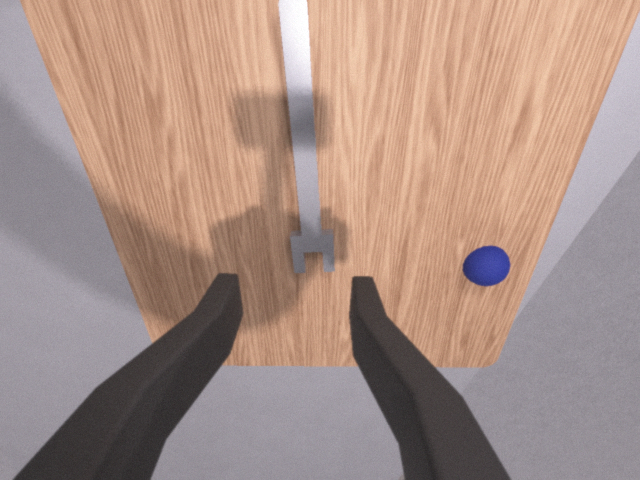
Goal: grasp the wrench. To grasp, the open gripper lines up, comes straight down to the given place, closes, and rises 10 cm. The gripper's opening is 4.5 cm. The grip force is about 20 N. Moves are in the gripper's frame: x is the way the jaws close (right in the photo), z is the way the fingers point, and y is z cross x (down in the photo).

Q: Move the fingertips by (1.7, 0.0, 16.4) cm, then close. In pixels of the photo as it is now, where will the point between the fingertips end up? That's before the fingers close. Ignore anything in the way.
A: (330, 173)

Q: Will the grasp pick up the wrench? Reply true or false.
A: false
